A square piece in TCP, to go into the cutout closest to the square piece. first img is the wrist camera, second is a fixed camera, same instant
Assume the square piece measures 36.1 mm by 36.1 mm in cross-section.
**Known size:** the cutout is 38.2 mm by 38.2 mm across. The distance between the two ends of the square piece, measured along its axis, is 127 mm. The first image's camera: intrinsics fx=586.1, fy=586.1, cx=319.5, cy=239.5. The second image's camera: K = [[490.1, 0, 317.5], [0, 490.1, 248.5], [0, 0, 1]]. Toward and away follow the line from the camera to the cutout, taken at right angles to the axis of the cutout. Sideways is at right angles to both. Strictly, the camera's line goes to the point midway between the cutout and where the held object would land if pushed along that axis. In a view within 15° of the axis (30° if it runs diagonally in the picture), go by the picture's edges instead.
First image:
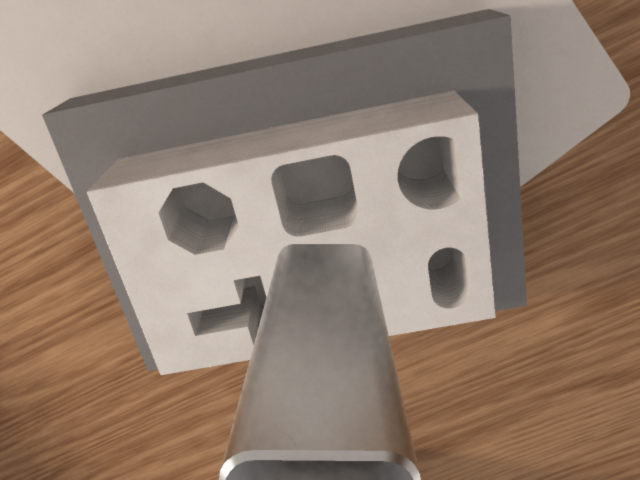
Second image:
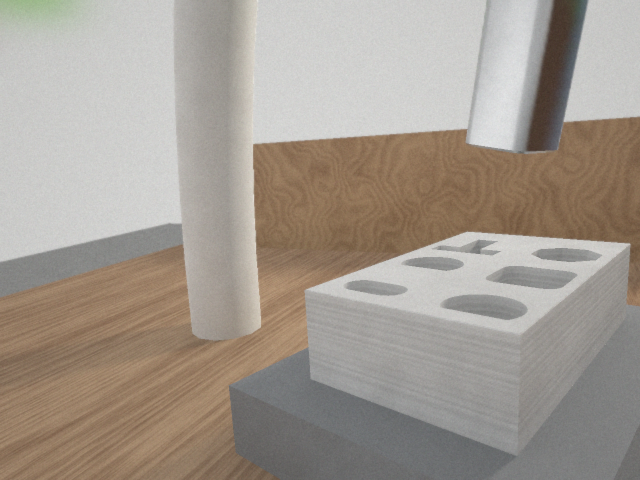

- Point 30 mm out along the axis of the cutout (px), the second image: (532, 219)
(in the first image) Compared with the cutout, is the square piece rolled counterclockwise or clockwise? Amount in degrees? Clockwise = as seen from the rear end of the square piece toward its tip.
Clockwise, 11.5°
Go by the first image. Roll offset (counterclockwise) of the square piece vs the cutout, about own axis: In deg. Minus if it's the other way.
-11.5
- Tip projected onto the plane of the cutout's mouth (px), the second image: (508, 274)
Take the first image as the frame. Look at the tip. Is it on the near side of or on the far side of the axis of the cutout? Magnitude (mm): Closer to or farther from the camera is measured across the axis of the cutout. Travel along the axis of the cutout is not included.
Far side, 11.2 mm
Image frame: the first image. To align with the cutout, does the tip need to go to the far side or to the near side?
Near side
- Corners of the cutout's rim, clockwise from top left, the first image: (267, 167), (347, 152), (361, 225), (285, 239)
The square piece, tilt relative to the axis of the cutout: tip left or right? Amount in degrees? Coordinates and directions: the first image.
Right, 1.1°
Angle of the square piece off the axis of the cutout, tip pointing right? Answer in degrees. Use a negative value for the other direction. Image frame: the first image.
1.1
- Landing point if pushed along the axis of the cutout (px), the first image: (322, 218)
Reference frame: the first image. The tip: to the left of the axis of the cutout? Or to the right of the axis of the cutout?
Right
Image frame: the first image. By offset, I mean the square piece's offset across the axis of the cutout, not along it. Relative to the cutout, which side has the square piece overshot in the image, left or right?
Right
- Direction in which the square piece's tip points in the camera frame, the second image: [-0.05, 0.95, 0.32]
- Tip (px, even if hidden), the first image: (324, 287)
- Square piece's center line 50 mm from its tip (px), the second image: (529, 42)
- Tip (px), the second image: (510, 148)
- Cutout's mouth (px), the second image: (530, 276)
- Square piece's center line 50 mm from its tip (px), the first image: (323, 346)
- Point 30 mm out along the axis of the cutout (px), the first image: (315, 222)
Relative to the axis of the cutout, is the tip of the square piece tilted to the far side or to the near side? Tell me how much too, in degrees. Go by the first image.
Far side, 9.5°
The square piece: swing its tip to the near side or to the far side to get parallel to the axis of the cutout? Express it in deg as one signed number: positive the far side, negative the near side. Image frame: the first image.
-9.5
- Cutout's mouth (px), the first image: (315, 197)
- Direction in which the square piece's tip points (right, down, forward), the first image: [0.01, -0.28, 0.96]
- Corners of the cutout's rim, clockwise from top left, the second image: (480, 280), (509, 264), (581, 272), (557, 290)
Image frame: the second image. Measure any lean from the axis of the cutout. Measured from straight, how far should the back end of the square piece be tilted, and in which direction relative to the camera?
3.9°, away from the camera
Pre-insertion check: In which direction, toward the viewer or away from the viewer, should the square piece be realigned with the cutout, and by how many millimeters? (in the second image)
Toward the viewer, 3.1 mm
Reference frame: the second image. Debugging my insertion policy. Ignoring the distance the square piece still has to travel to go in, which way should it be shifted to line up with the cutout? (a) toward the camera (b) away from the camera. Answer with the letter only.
a
